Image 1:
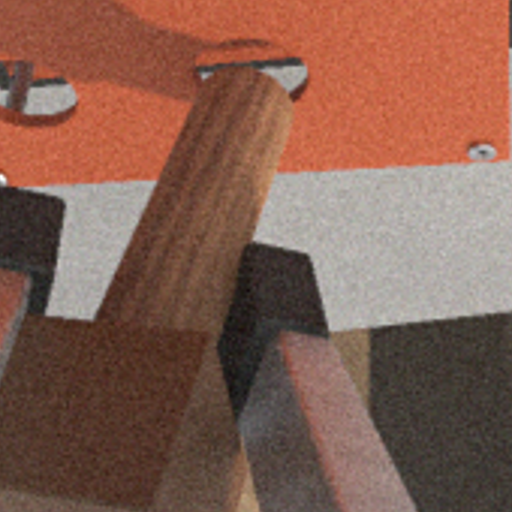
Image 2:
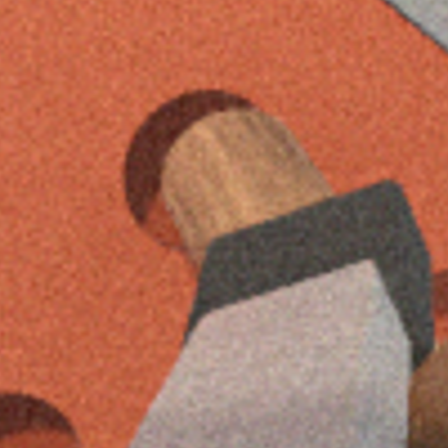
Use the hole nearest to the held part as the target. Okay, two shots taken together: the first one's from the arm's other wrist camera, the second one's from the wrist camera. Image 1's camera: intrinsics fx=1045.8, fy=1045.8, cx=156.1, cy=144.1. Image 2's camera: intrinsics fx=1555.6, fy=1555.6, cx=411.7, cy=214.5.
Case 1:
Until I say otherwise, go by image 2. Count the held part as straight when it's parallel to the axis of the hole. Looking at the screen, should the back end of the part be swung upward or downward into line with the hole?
upward
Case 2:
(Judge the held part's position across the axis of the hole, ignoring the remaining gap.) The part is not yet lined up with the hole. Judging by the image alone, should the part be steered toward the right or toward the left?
Toward the left
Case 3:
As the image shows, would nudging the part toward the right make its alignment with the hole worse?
Yes
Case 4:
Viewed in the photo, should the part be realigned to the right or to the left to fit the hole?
Left
